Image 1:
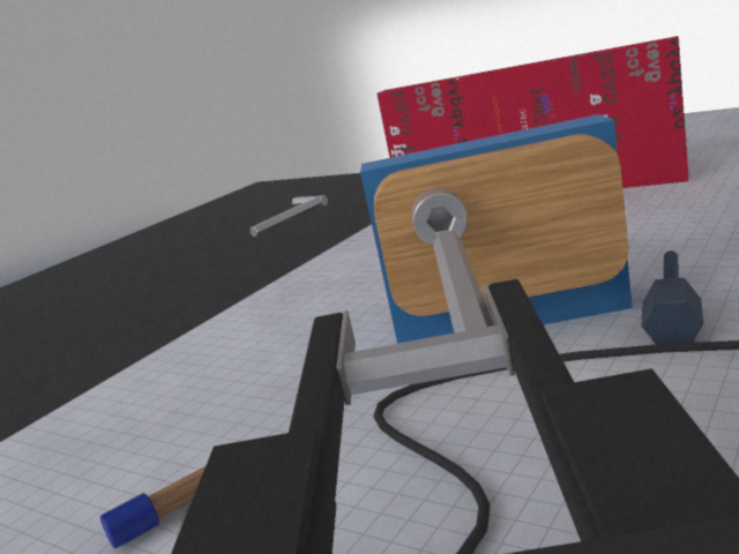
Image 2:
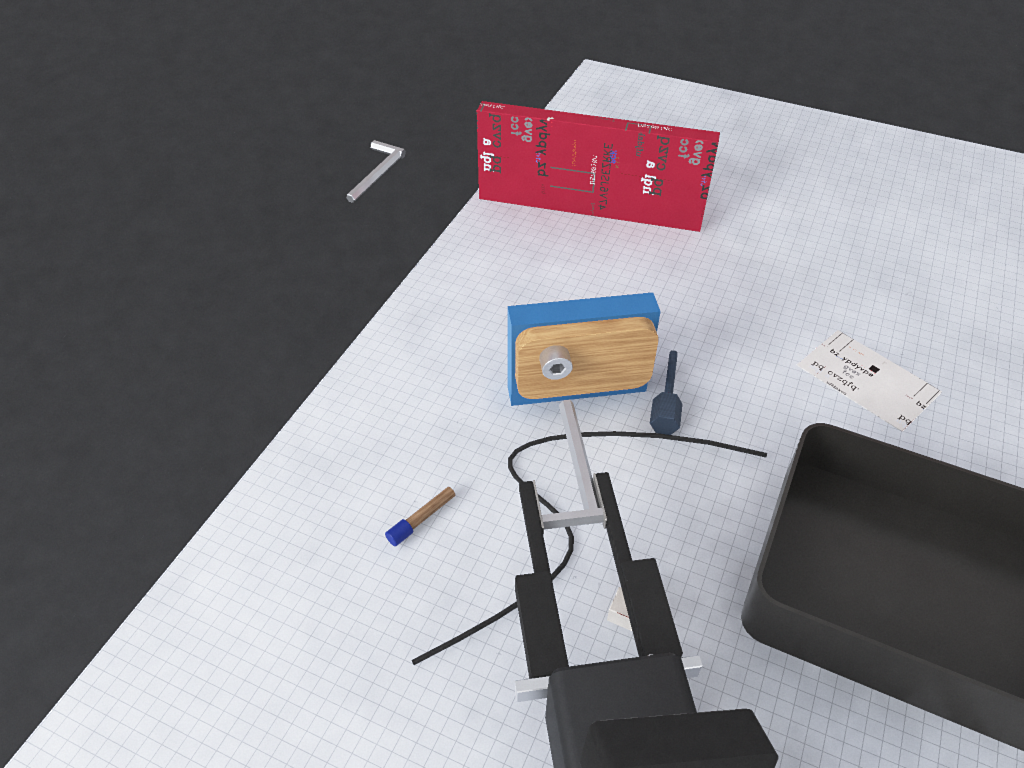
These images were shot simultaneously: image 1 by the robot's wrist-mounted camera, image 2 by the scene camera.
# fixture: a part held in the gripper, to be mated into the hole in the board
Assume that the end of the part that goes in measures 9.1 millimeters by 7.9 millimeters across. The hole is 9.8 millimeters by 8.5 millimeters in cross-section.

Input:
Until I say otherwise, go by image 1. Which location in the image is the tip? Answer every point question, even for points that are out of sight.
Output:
[447, 242]
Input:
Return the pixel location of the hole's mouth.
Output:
[440, 220]
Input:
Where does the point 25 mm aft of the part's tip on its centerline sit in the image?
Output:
[454, 266]
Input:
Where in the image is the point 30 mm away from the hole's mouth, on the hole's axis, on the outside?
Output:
[447, 243]
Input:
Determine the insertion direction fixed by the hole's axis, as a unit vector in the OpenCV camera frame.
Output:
[0.02, -0.32, 0.95]
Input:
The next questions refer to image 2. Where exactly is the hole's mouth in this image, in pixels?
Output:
[557, 369]
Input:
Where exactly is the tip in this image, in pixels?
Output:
[565, 403]
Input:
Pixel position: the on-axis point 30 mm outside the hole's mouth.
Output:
[566, 404]
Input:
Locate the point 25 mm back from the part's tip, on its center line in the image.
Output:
[573, 435]
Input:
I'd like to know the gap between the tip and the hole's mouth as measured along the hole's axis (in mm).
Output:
29
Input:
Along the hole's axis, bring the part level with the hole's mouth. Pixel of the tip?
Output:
[557, 369]
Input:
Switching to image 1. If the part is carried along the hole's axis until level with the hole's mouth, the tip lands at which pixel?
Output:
[440, 220]
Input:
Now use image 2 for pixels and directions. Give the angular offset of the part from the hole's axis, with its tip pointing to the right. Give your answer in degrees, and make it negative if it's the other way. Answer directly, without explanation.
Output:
0
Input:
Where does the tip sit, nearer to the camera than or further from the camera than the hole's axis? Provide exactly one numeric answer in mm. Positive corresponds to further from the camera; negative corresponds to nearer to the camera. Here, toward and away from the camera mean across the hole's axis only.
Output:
0
